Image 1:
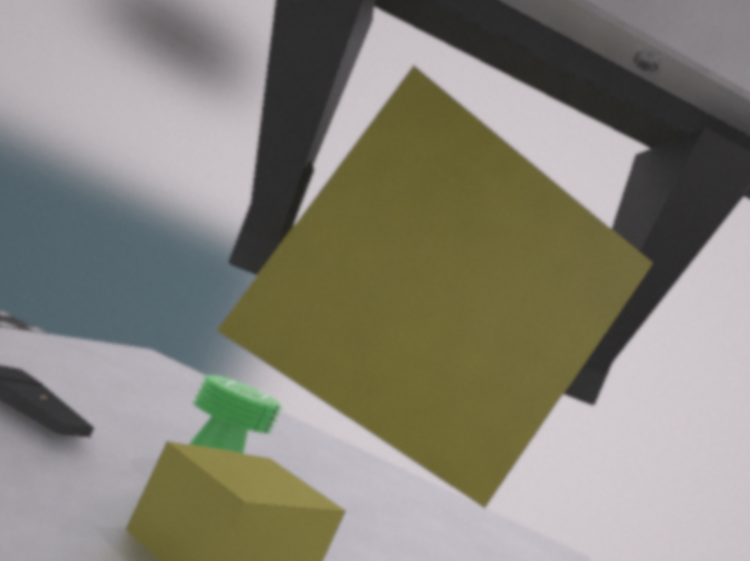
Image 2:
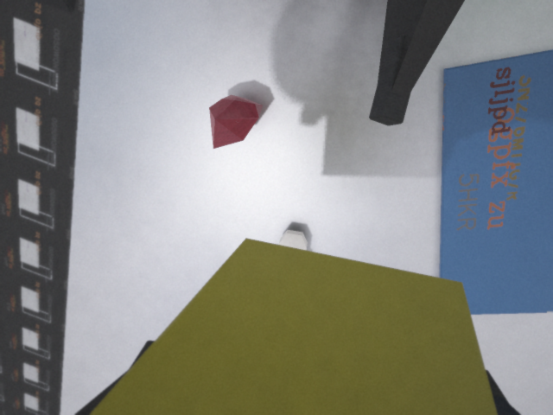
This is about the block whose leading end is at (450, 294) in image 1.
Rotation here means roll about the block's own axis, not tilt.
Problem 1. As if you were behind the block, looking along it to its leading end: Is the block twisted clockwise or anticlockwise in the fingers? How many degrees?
14° anticlockwise
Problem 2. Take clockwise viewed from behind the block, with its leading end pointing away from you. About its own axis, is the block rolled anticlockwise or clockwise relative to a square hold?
anticlockwise
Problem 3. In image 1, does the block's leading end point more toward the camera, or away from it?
toward
